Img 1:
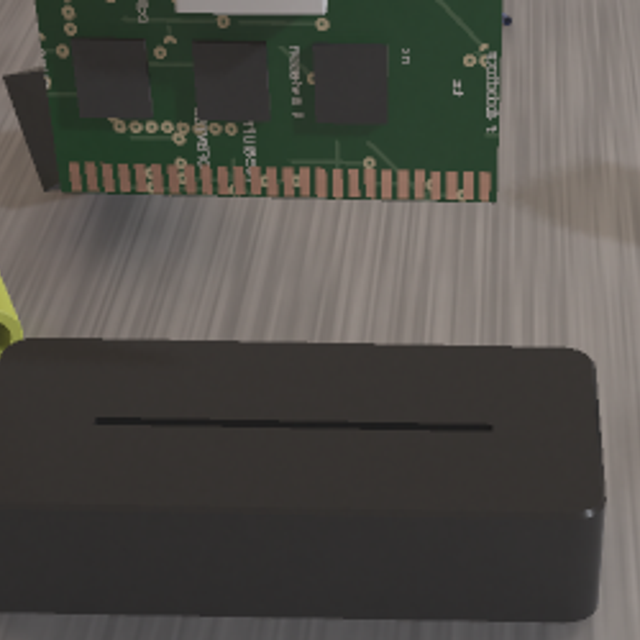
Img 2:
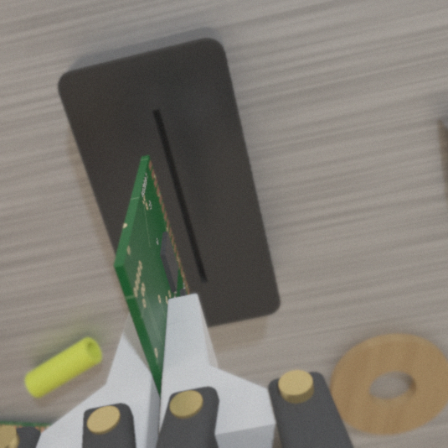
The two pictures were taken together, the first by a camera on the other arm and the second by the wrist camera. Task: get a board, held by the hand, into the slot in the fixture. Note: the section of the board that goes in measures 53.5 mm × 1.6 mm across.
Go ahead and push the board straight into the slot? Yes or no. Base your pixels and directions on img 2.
Yes. It's lined up and straight, so push it straight in.
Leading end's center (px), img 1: (279, 195)
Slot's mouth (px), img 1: (294, 424)
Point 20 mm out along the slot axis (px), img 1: (285, 288)
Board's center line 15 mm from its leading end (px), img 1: (273, 74)
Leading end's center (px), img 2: (177, 263)
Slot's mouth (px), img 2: (181, 202)
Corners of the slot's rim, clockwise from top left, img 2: (152, 112), (159, 110), (207, 280), (201, 282)
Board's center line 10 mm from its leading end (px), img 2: (176, 288)
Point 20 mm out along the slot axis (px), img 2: (179, 236)
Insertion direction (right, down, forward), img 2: [-0.01, -0.42, 0.91]
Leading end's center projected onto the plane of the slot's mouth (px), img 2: (181, 202)
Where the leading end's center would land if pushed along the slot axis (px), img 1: (293, 424)
